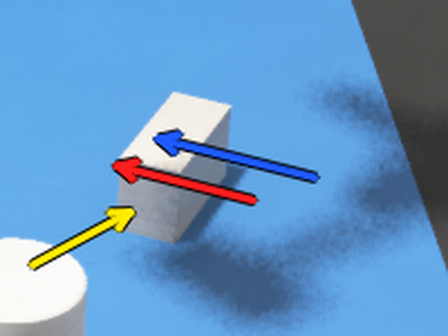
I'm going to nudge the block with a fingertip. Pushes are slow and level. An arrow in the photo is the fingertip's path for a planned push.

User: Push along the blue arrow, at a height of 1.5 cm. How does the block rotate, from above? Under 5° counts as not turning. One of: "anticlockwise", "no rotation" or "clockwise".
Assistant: anticlockwise
